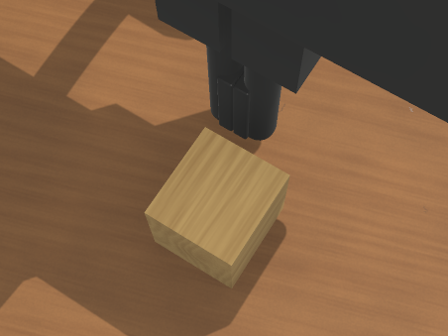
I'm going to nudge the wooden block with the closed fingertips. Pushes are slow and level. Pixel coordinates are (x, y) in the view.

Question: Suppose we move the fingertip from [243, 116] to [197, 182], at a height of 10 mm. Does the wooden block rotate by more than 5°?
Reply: Yes
